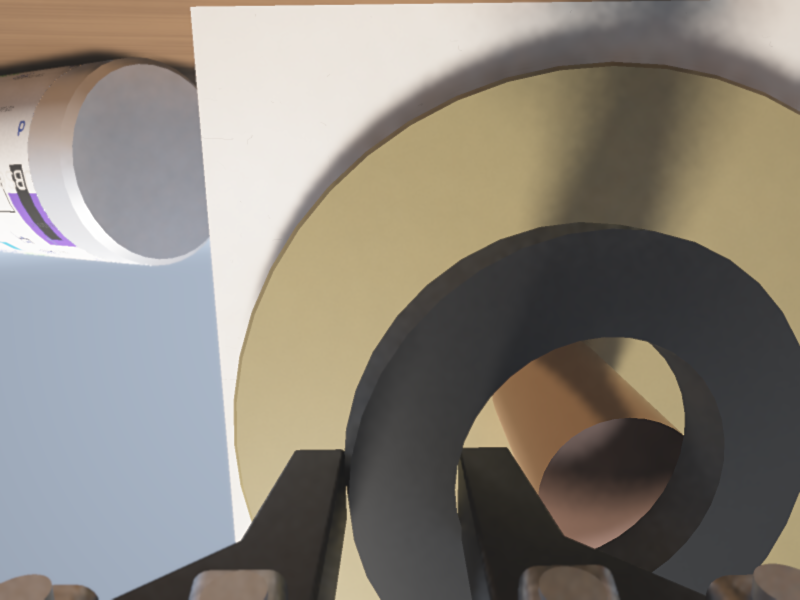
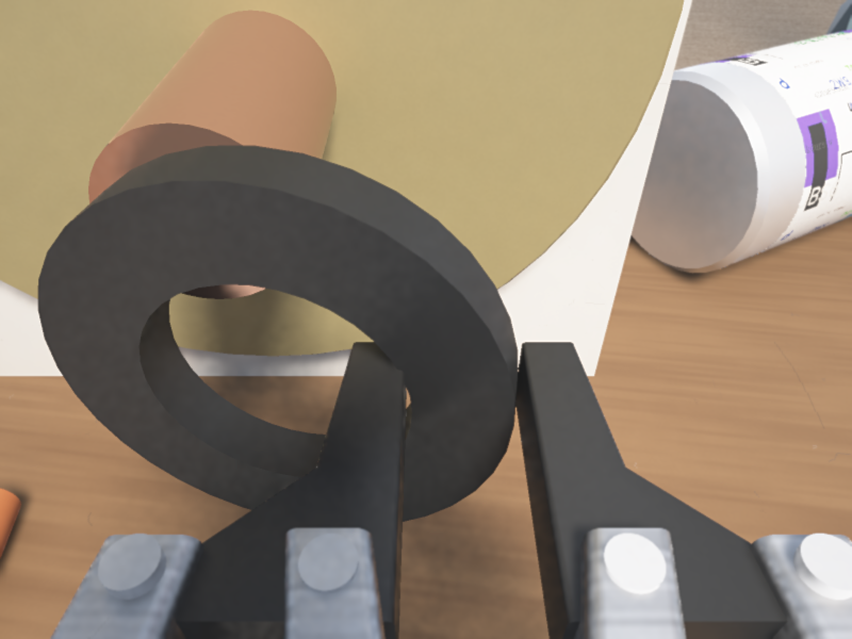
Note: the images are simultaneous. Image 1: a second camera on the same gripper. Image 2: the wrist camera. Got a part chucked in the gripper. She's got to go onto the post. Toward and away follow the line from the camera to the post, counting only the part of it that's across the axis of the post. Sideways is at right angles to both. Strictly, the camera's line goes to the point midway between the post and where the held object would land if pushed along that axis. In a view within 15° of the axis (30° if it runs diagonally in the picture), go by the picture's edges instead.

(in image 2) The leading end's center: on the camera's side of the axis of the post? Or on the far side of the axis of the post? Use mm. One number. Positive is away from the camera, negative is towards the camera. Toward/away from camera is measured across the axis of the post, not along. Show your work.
Image 2: leading end at [295, 351], post at [196, 220]
Image 1: leading end at [566, 444], post at [623, 497]
Let g be the gap along the axis, d the offset away from image 2's camera, and s the offset to the right in image 2
s ≈ 16.3 mm
In image 2 it looks 9.3 mm out along the axis: 0.61 g + 0.78 d - 0.13 s = 9.3
In image 1 it looks -8.4 mm out along the axis: 0.6 g - 0.41 d - 0.69 s = -8.4
Solving: g = 9.6 mm, d = 7.1 mm
Answer: 7.1
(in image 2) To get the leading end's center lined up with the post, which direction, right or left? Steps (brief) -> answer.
Leading end at [295, 351], post at [196, 220]
Gap along the axis ≈ 9.4 mm
Pushed straight on, it lands at [306, 303]
Its miss has a component of 129.8 px right
Scale that way ≈ 7.98 px/mm
Offset = 129.8 / 7.98 = 16.3 mm
Answer: Left
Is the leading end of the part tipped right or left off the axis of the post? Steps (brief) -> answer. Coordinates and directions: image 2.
Leading end at [295, 351]
10 mm back along its center line: [267, 412]
If it were straight, that would be at [281, 413]
The difference has a component of 13.3 px left
At about 8.87 px/mm, that's 13.3 / 8.87 = 1.5 mm
Its rear end leans asin(1.5 / 10) = 9° that way, so its leading end points right
Answer: Right
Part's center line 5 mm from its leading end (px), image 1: [584, 464]
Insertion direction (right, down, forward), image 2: [0.00, -0.66, 0.75]
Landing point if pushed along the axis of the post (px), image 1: [547, 413]
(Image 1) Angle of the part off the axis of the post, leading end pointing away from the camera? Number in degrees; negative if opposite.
-5
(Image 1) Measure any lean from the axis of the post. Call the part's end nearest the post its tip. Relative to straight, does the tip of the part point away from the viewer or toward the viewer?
toward
